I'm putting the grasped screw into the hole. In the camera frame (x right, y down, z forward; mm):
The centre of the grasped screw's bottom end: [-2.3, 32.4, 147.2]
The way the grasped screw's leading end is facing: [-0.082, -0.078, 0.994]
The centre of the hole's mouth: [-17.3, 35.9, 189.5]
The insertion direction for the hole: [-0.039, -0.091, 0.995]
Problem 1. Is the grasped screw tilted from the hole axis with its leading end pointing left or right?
Left
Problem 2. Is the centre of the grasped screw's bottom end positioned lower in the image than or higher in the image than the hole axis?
Higher
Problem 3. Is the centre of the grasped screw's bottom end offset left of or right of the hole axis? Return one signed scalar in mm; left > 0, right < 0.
-13
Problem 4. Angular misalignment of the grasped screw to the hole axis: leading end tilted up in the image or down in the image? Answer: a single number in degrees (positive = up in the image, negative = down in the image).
-0.7
